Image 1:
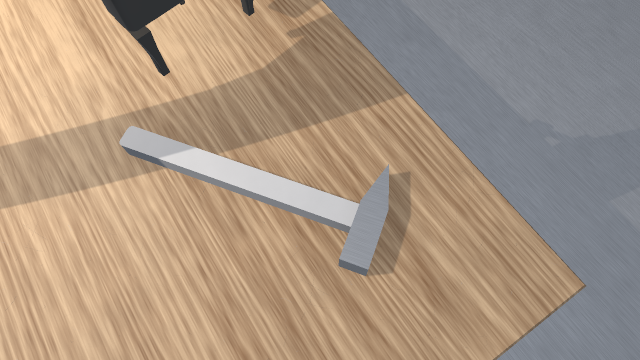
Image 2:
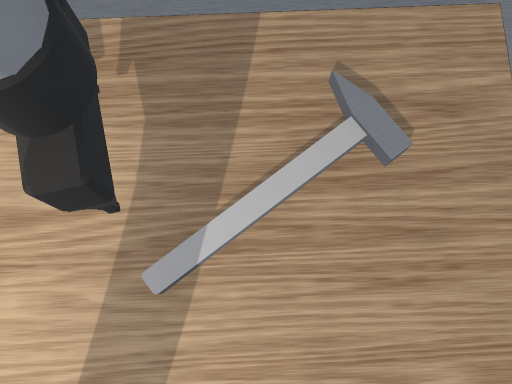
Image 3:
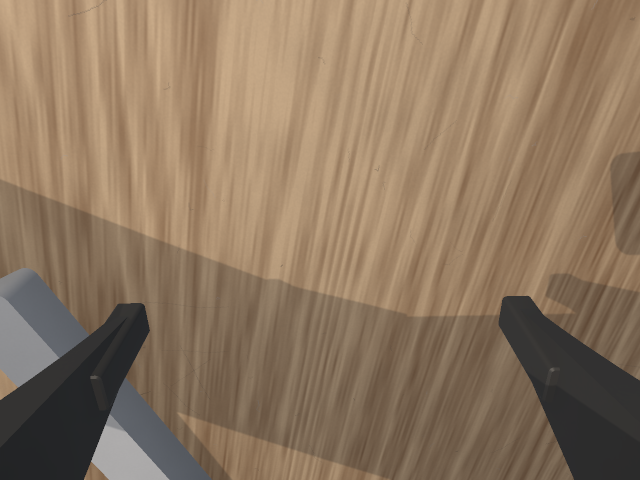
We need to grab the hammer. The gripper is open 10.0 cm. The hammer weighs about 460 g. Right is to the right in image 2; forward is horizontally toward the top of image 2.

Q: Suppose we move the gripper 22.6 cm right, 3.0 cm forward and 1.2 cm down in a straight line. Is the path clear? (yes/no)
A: yes
